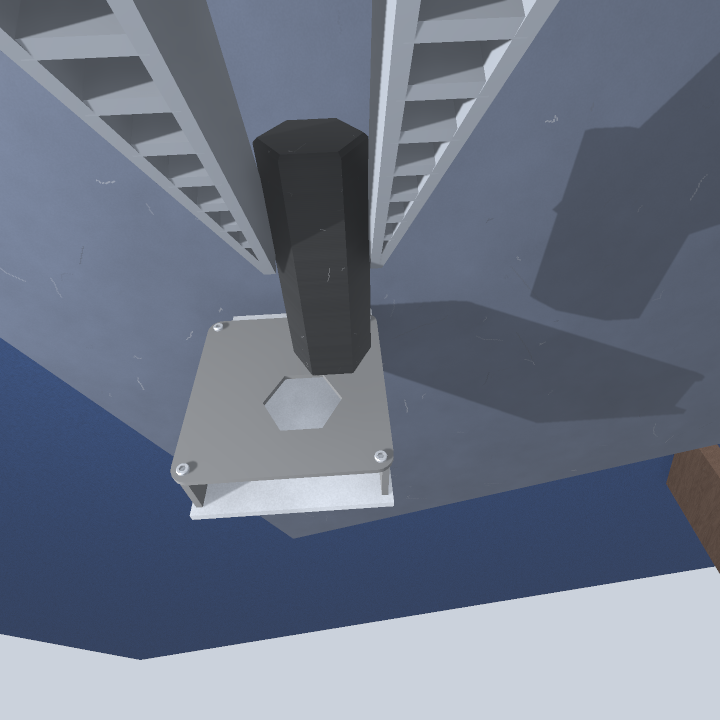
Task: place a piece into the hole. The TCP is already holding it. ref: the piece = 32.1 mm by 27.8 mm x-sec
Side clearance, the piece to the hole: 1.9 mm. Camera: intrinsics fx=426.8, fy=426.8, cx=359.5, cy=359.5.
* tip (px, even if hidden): [332, 351]
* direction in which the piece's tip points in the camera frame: [0.03, 0.68, 0.73]
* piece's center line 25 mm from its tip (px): [327, 304]

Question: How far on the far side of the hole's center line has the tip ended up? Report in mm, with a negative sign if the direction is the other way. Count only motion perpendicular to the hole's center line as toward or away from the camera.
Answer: 1.0

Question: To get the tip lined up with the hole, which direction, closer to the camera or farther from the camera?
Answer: closer
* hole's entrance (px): [302, 400]

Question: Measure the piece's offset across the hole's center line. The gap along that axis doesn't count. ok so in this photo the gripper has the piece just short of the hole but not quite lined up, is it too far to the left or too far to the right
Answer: too far to the right

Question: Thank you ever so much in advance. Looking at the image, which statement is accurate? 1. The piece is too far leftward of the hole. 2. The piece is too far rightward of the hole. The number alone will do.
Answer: 2
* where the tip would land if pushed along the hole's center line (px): [337, 393]
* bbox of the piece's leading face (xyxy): [299, 330, 365, 374]
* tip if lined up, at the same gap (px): [294, 358]
